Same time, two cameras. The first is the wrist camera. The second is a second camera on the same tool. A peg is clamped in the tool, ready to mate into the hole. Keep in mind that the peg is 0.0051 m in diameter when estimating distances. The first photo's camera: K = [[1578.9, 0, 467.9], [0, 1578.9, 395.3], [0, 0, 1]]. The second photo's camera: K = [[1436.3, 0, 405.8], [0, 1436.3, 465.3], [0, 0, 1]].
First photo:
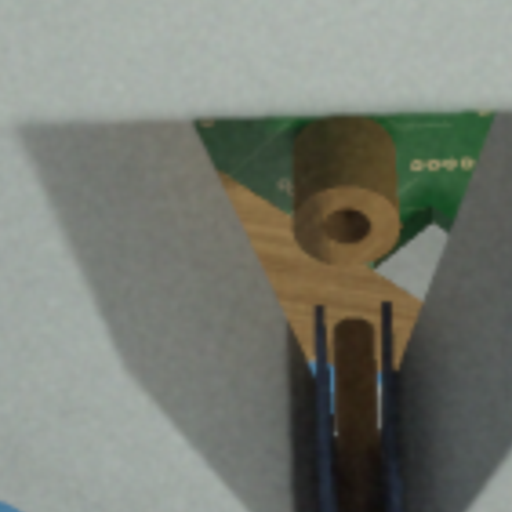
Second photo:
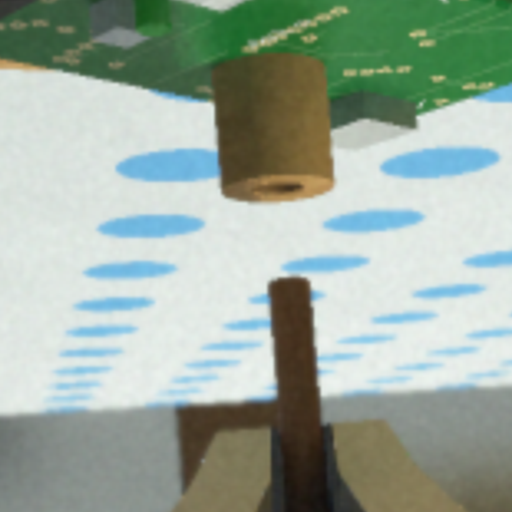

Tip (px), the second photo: (288, 280)
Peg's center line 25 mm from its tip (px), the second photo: (306, 494)
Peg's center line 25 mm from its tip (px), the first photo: (360, 498)

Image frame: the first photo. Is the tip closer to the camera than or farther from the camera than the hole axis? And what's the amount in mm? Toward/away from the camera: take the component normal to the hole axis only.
Farther, 8 mm

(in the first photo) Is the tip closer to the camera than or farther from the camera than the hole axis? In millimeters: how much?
Farther, 8 mm
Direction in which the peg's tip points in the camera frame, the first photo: [-0.08, -0.75, 0.66]
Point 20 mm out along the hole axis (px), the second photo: (293, 368)
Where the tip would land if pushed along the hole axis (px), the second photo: (282, 206)
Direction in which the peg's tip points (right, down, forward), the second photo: [-0.09, -1.00, 0.05]
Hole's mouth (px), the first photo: (346, 227)
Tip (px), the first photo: (353, 330)
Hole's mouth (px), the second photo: (278, 189)
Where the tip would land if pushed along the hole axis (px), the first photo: (351, 278)
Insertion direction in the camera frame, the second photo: [-0.09, -1.00, 0.04]
